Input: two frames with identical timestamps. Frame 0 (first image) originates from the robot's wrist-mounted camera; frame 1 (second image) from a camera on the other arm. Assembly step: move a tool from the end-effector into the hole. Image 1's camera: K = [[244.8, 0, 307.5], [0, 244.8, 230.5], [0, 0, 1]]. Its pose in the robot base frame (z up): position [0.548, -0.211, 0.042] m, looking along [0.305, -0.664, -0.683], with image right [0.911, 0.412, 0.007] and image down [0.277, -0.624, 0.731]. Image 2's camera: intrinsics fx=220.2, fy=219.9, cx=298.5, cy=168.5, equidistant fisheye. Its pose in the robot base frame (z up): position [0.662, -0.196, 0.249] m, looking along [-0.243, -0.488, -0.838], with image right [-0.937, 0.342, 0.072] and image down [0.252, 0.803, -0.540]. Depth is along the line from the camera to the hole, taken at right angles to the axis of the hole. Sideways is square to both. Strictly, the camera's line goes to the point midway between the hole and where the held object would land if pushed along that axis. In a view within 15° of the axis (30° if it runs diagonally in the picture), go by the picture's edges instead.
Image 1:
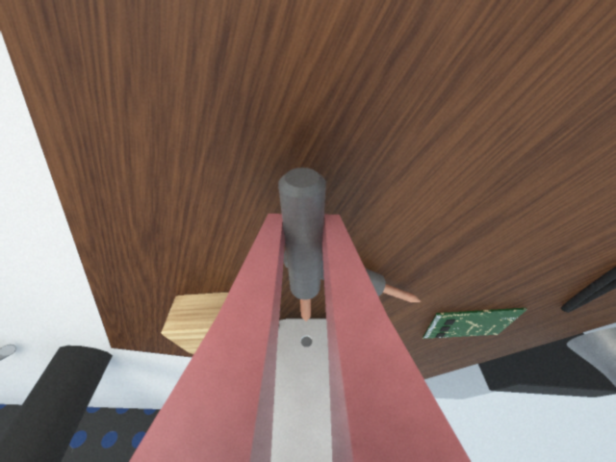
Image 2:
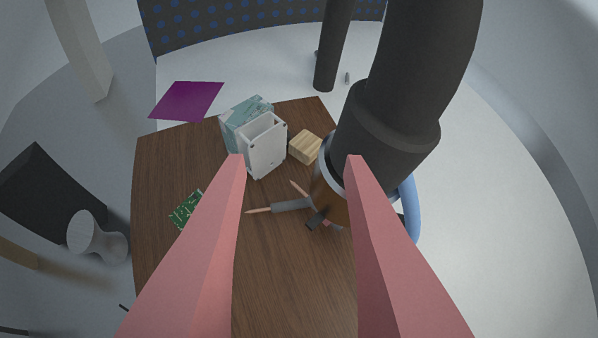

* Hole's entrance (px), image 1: (306, 341)
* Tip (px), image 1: (306, 320)
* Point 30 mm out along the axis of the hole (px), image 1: (306, 323)
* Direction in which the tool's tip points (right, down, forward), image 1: [0.01, 0.68, 0.73]
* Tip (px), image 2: (289, 179)
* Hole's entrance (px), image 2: (272, 164)
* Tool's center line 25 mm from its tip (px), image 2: (301, 191)
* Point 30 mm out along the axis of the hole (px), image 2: (286, 177)
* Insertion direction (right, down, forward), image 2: [-0.70, -0.62, 0.34]
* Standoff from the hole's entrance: 35.8 mm
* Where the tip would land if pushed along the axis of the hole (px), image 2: (272, 163)
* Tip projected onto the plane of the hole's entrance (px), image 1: (306, 342)
